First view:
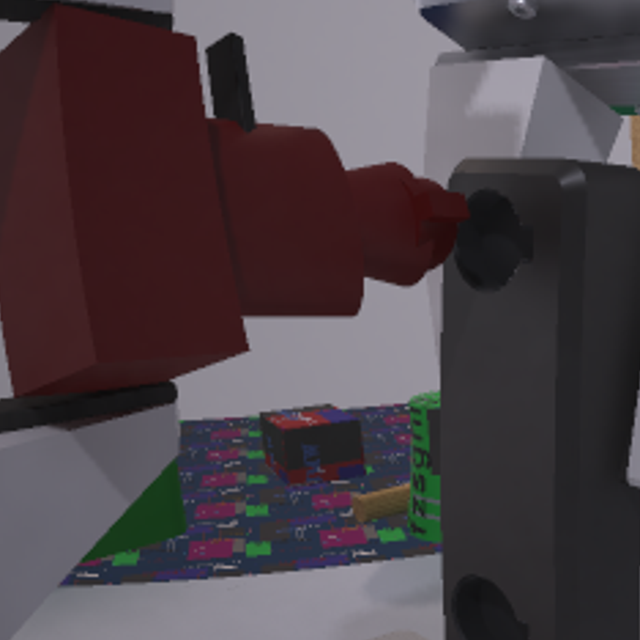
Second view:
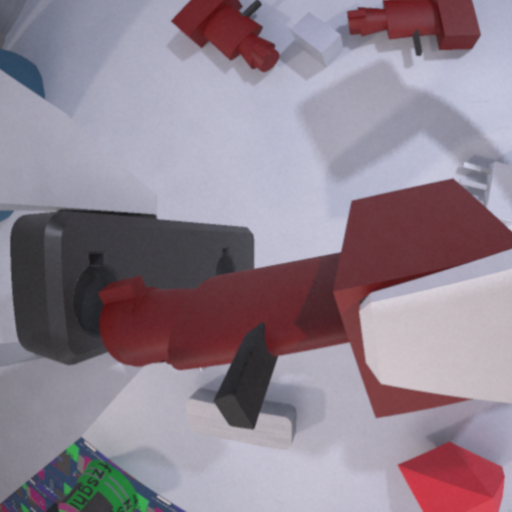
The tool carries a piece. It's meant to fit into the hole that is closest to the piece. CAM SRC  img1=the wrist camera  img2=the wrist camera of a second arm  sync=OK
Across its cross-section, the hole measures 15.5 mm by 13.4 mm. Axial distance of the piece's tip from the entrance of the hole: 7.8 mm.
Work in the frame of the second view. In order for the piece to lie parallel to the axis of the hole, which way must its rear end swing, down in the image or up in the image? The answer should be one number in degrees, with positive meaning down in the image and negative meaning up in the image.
12

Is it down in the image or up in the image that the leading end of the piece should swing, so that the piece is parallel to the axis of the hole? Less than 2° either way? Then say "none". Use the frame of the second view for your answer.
up

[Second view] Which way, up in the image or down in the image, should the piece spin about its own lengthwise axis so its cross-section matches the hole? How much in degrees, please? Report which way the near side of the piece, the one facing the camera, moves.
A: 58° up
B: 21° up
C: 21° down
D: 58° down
B

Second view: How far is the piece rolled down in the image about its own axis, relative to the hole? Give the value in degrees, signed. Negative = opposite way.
21

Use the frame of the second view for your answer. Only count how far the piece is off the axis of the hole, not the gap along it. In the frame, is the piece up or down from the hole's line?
It's down from the line in the frame.

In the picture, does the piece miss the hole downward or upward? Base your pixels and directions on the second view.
It misses downward in the picture.
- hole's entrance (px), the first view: [486, 240]
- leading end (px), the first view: [422, 225]
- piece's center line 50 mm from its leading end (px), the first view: [115, 210]
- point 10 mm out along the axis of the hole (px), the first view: [430, 239]
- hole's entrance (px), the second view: [99, 299]
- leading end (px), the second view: [123, 329]
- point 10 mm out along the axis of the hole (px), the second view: [136, 304]
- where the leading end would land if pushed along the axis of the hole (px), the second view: [96, 324]
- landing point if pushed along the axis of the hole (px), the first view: [465, 226]

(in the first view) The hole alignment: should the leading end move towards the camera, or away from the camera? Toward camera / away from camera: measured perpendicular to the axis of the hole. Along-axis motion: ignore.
towards

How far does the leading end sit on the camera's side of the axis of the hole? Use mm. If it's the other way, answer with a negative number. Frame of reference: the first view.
-4.4
